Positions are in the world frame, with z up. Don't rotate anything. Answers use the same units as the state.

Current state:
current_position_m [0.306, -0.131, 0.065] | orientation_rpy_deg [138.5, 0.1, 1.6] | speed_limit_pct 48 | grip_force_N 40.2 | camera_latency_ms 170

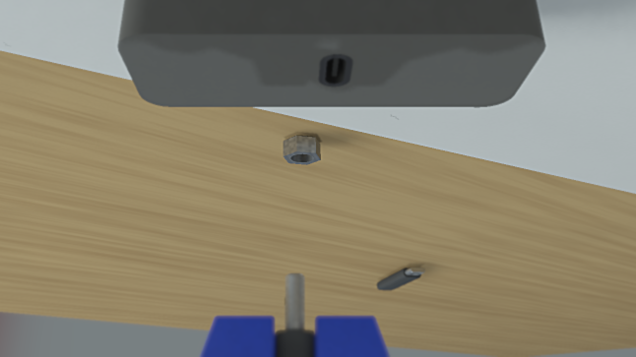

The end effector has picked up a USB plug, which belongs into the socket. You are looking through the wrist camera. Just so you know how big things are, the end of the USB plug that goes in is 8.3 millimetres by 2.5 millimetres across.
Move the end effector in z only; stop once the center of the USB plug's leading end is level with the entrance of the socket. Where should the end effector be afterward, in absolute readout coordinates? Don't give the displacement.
[0.306, -0.131, 0.030]

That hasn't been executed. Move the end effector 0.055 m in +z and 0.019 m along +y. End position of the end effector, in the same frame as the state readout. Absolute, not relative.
[0.306, -0.112, 0.120]
